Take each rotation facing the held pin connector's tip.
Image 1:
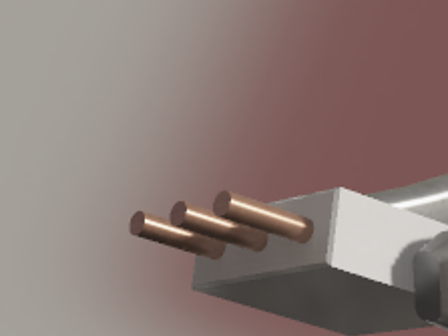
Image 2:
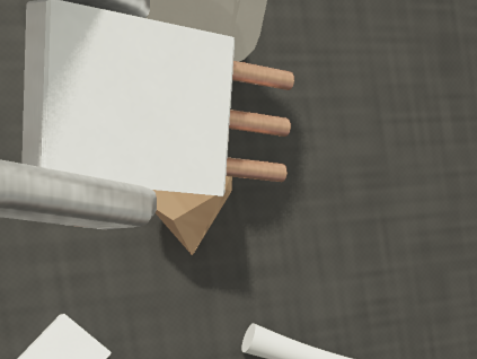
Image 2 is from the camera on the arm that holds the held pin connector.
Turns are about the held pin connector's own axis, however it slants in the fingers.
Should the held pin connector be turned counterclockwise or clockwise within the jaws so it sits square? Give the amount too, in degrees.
clockwise, 12°

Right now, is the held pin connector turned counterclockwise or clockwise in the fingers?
counterclockwise

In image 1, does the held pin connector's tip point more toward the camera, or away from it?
toward
